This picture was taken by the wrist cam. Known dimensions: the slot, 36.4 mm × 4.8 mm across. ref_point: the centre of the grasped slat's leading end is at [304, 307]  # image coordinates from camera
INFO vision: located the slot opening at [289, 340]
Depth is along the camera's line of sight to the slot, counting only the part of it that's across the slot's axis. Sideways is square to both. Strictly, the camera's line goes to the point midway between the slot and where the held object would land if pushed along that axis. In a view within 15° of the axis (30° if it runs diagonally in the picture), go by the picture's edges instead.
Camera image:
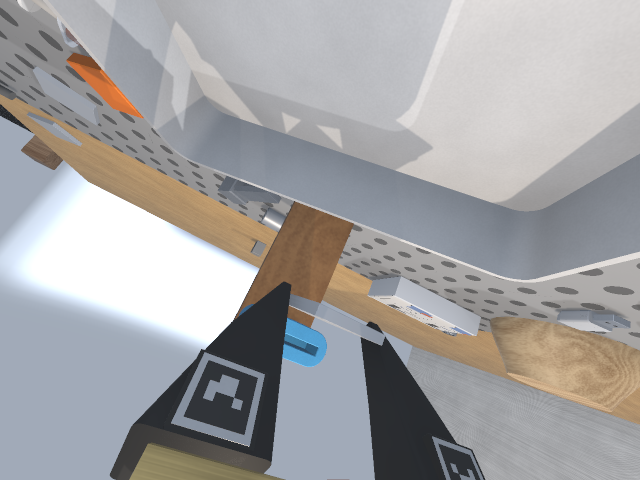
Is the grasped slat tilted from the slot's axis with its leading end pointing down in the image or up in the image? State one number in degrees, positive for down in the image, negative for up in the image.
0

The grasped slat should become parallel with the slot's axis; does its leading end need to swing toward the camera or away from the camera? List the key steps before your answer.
If it were straight, the grasped slat would be seen about 24° from end-on
It's seen about 32° from end-on
Its back end leans 32 - 24 = 8° away from the camera, so its leading end points toward the camera
=> Away

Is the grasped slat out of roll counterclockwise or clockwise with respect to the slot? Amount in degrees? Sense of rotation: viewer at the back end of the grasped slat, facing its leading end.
Counterclockwise, 1°

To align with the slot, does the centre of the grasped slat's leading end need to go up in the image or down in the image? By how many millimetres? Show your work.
Leading end at [304, 307], slot at [289, 340]
Gap along the axis ≈ 15.2 mm
Pushed straight in, it lands at [293, 303]
Its miss has a component of 34.4 px up in the image
Scale that way ≈ 1.93 px/mm
Offset = 34.4 / 1.93 = 17.8 mm
=> Down, 17.8 mm

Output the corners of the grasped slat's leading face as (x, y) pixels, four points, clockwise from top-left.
[276, 288], [331, 315], [328, 323], [272, 297]

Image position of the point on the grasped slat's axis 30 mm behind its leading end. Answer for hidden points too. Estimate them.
[340, 321]

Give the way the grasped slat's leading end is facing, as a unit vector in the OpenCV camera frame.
[-0.54, 0.03, 0.84]

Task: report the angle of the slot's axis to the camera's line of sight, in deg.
24°

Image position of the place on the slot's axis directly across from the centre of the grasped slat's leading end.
[299, 347]
